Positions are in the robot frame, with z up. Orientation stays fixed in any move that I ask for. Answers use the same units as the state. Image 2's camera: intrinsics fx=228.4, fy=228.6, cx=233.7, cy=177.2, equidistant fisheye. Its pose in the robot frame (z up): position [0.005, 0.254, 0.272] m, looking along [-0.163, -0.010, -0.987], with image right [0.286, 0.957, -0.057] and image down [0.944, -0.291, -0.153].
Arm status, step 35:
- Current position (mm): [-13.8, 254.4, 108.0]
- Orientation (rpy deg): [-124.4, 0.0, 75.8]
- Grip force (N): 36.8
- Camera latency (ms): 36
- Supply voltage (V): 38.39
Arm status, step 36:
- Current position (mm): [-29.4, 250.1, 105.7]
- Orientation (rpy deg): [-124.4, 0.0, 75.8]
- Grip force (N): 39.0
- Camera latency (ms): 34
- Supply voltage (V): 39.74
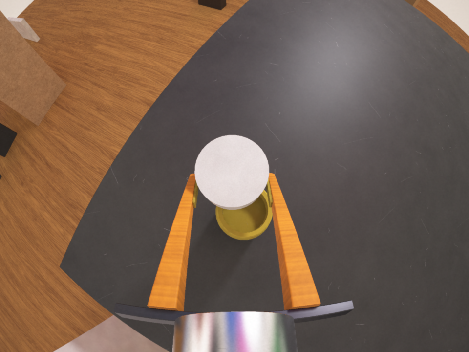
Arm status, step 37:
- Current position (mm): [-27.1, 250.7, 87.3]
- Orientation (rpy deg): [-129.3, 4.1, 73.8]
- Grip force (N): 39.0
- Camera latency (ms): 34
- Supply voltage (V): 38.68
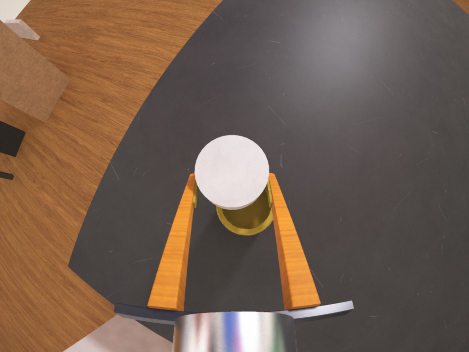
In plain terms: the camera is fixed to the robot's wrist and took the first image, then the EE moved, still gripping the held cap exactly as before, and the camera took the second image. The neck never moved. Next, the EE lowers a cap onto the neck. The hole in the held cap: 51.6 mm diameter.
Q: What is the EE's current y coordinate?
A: 250.7 mm

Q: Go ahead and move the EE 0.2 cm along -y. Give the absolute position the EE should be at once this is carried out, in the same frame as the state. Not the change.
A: [-27.1, 248.7, 87.3]

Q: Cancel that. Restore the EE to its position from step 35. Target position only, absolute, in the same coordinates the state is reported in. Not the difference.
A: [-13.8, 254.4, 108.0]
